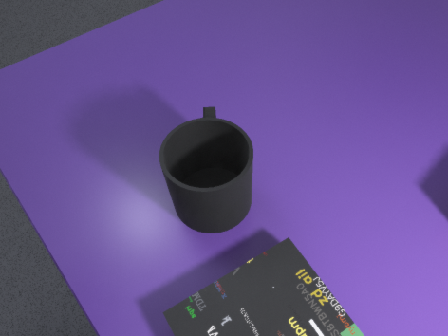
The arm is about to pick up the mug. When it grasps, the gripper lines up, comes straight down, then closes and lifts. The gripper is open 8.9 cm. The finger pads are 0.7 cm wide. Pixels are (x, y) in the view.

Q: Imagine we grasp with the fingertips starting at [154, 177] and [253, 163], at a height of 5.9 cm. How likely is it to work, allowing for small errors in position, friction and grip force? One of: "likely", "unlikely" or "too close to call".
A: too close to call
